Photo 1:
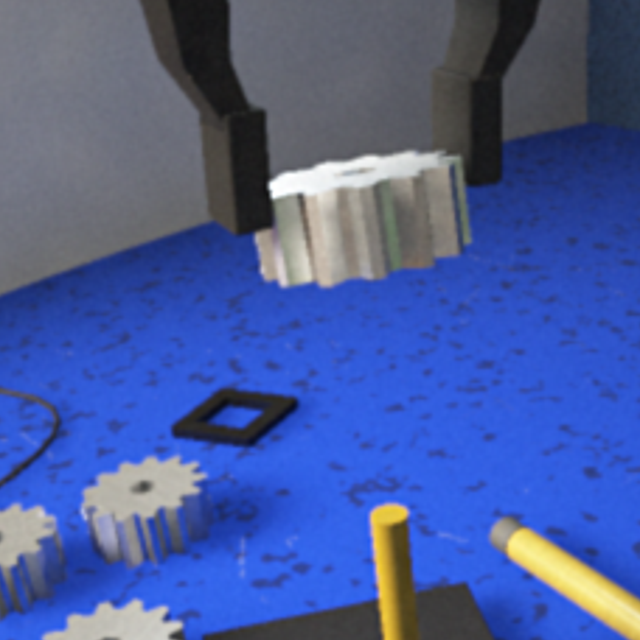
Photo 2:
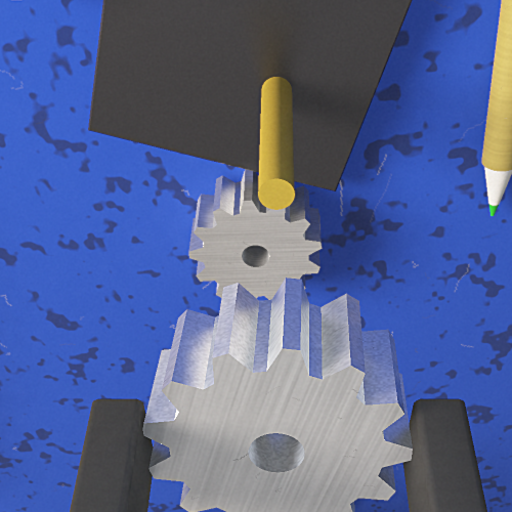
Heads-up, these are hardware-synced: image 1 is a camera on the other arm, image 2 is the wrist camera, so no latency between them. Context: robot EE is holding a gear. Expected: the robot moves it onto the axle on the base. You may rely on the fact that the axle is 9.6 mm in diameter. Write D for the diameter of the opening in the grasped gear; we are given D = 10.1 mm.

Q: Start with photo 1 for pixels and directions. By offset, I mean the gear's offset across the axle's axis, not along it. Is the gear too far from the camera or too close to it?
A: Too far from the camera, by 2.5 mm.
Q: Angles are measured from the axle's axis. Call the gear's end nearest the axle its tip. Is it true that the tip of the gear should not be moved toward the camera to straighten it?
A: Yes
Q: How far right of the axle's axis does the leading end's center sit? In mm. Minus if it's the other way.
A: -0.2
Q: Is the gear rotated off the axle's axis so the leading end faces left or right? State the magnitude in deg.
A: 5 degrees right
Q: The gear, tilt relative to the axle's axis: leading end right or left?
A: right
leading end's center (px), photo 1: [366, 257]
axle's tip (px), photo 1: [389, 513]
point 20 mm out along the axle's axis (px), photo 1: [382, 444]
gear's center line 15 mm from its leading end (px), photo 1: [357, 194]
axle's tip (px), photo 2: [276, 194]
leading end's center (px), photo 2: [280, 378]
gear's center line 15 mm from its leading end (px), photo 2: [277, 432]
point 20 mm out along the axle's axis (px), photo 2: [276, 241]
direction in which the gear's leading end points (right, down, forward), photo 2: [0.03, -0.63, 0.78]
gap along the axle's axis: 67.6 mm
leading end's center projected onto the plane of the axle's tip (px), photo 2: [279, 187]
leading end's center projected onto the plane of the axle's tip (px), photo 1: [388, 509]
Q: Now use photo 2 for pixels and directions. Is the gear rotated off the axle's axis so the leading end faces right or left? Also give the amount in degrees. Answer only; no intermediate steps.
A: 2 degrees right
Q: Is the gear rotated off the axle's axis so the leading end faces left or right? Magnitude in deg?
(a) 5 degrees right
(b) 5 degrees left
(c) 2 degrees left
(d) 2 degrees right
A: d
